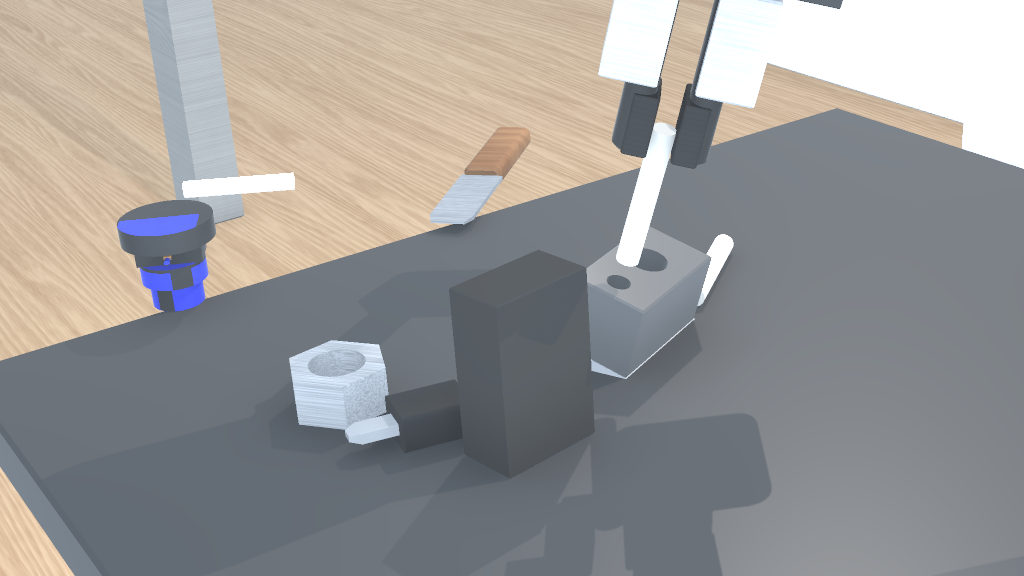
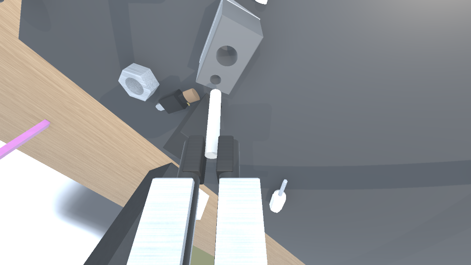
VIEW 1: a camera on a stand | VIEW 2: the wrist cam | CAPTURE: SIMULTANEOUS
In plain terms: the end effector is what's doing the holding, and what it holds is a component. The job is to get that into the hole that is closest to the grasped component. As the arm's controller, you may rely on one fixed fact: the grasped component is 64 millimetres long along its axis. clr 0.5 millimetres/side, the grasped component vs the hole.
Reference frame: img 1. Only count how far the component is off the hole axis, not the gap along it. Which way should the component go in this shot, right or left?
It should go left.
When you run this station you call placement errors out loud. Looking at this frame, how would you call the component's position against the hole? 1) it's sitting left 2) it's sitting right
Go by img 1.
2
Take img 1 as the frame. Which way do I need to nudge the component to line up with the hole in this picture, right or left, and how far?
Left, 1.1 mm
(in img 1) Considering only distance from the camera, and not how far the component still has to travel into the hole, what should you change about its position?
Move it farther from the camera
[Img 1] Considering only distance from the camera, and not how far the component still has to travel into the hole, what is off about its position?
It is too close to the camera
